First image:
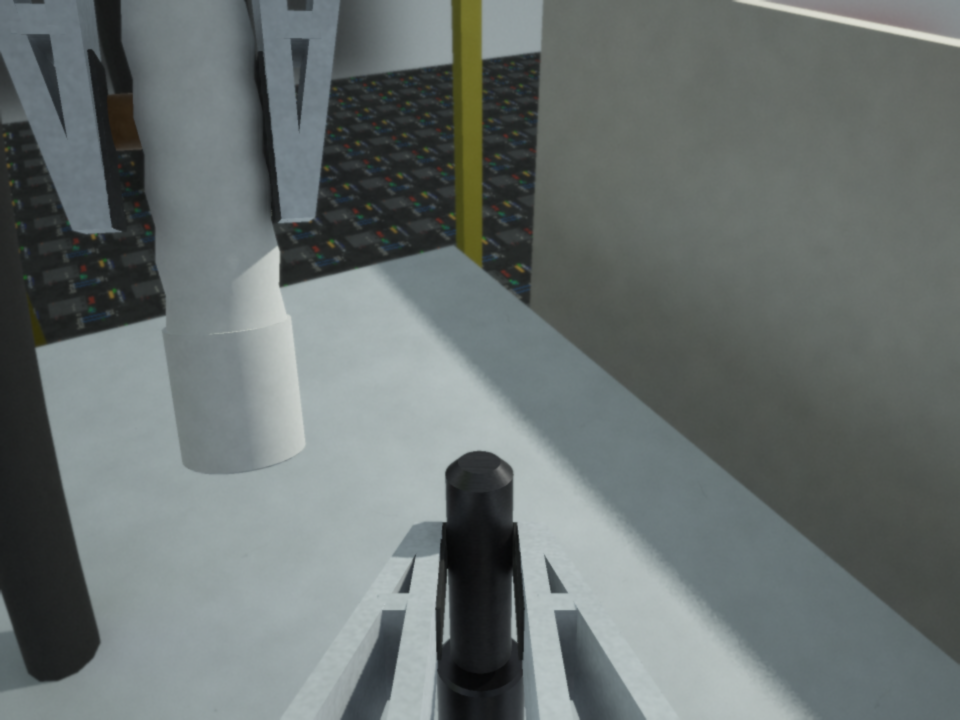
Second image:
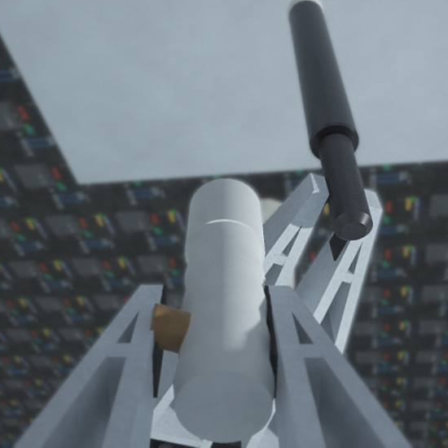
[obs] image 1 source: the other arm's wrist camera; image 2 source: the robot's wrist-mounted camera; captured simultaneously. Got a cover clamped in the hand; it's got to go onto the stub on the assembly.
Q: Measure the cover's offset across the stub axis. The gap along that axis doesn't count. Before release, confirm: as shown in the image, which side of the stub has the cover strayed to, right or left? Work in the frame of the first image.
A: Left

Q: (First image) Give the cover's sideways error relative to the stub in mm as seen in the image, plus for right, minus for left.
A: -30.6 mm

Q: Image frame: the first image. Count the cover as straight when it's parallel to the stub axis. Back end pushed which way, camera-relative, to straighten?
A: Toward the camera.
